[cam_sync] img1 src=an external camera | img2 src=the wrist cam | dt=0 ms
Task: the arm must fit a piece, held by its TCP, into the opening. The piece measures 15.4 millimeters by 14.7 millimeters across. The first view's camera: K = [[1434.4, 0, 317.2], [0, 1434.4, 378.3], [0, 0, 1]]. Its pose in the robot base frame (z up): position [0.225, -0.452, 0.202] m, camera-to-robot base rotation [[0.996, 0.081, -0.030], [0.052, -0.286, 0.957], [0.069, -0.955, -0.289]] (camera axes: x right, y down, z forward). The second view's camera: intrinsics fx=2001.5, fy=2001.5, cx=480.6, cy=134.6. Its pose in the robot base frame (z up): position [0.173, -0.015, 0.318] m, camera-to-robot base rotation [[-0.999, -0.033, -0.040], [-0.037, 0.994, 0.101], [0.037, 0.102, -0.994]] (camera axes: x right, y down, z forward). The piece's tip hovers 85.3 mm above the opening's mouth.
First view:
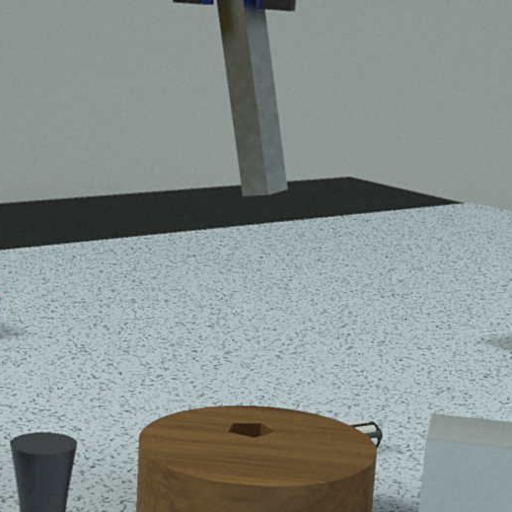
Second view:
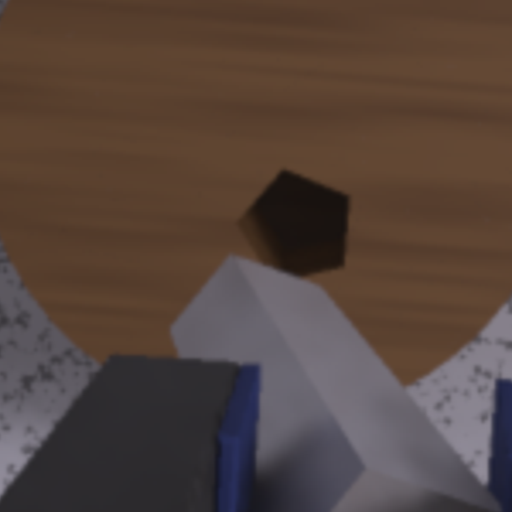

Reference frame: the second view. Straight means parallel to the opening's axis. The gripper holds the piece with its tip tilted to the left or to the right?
The tip is tilted to the left.

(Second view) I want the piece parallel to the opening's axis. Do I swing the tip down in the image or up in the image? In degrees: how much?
Down, 0.2 degrees

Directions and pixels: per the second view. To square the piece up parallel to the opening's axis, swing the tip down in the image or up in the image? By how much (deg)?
Down, 0.2 degrees

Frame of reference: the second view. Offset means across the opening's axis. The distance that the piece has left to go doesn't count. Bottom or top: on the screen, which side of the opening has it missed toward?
top

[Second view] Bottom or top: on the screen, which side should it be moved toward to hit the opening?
bottom

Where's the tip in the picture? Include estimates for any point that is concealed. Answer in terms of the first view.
(263,191)

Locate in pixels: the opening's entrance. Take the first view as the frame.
(250,429)

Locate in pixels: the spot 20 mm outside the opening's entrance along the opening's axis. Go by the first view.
(253,375)

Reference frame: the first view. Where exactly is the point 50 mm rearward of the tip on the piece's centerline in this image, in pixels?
(244,40)

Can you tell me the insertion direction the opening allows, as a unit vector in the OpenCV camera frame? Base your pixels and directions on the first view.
[-0.07, 0.95, 0.29]

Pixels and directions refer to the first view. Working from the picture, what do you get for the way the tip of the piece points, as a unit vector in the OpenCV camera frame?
[0.12, 0.95, 0.28]

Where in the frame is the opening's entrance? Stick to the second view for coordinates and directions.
(297,227)

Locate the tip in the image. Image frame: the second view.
(251,331)

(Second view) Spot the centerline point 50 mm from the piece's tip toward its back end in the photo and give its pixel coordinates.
(325,462)

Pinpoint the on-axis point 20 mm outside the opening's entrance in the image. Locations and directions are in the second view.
(289,249)

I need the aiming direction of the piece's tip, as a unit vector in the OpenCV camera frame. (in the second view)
[-0.22, -0.10, 0.97]

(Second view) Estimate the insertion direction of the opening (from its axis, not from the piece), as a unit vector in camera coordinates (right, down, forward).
[-0.04, -0.10, 0.99]

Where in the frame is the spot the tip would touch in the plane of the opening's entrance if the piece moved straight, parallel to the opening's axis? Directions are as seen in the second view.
(298,211)

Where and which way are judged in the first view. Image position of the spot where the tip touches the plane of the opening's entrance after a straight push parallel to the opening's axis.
(249,431)
